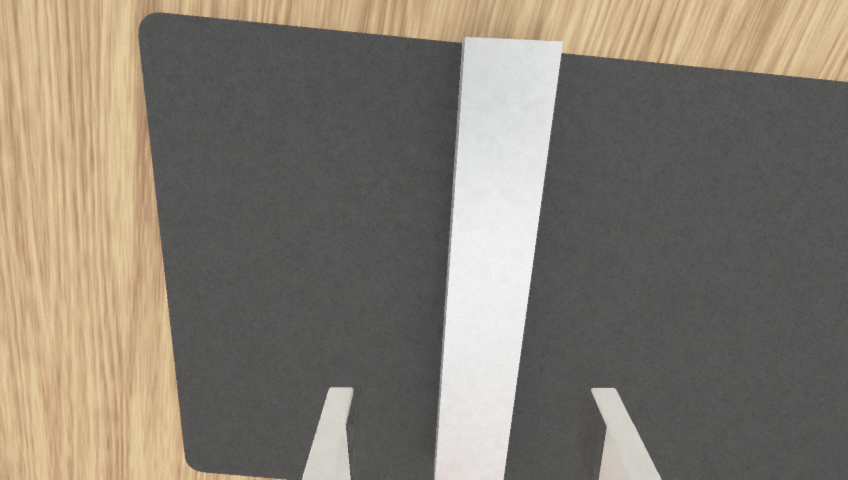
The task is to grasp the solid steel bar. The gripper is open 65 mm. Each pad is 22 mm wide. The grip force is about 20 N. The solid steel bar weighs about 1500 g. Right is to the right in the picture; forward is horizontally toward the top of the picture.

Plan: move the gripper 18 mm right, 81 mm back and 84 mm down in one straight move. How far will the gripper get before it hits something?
All the way
